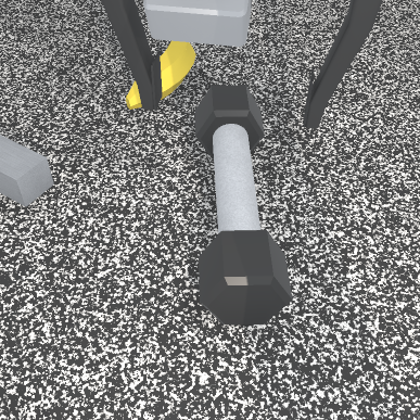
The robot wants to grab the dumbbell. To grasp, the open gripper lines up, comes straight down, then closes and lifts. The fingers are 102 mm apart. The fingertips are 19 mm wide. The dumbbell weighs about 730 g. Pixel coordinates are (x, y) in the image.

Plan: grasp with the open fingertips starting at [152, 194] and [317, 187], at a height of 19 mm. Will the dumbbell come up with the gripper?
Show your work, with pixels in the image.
Way in: clear.
The fingers overlap it by 13 mm from their tips.
Width at the pads: 24 mm
Once gripped, the pads press on it head-on.
Weight: about 730 g
Center of mass: [235, 189], 1 mm horizontally from the middle of where it's gripped
The pads can hold that.
Answer: Yes.
